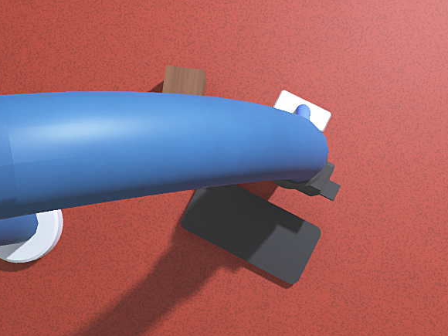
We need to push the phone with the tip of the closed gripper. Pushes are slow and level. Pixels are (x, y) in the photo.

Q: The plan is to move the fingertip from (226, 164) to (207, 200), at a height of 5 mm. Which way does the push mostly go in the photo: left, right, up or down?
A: down

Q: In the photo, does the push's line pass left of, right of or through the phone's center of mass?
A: Left of it

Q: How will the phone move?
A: It slides, and turns counterclockwise by about 20° (seen from above).
